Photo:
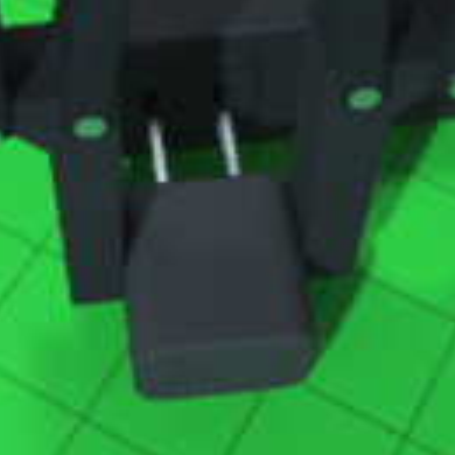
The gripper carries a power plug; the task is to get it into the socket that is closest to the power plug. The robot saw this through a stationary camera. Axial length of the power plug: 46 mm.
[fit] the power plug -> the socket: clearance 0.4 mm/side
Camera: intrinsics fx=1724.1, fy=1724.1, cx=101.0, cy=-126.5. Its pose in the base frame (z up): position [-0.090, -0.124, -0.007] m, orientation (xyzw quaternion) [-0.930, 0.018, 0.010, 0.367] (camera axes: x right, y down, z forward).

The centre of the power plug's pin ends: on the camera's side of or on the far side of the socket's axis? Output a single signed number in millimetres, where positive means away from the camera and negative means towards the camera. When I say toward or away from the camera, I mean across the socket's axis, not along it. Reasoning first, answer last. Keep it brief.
Tip at [188, 123], socket at [184, 99]
Gap along the axis ≈ 1.8 mm
Pushed straight in, it lands at [186, 115]
Its miss has a component of 16.7 px away from the camera
Scale that way ≈ 3.21 px/mm
Offset = 16.7 / 3.21 = 5.2 mm
Final answer: 5.2

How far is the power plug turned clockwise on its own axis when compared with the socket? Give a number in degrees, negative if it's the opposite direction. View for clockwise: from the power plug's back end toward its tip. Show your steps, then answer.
Across its tip, its midline runs from [149, 127] to [227, 120]
Matched to the socket, that would run from [149, 127] to [227, 119]
So it's rolled about 1° clockwise
Final answer: 1

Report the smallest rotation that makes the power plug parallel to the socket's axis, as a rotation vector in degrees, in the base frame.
[-6, -1, 1]

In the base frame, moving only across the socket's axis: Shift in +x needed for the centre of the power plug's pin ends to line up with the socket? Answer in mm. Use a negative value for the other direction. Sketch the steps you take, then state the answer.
Move right ≈ 0.1 mm, along [0.99, 0.09, 0.11]
Move away from the camera ≈ -5.2 mm, along [0.11, 0.01, -0.99]
x: 0.1 × 0.99 + -5.2 × 0.11 = -0.5 mm
Final answer: -0.5

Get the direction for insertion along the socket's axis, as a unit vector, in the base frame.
[-0.09, 1.00, 0.00]

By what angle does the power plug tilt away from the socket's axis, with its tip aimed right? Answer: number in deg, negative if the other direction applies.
1

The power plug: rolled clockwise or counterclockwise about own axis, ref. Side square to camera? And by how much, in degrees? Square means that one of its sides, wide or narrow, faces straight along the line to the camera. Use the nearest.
6 degrees clockwise

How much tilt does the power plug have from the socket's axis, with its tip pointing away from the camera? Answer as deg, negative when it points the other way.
-6

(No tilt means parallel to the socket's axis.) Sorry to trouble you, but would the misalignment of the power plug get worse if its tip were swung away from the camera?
No

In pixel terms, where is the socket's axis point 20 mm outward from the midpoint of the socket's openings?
[201, 194]

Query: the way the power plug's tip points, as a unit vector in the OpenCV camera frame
[-0.10, -0.80, 0.60]

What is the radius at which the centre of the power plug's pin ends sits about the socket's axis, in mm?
5.2
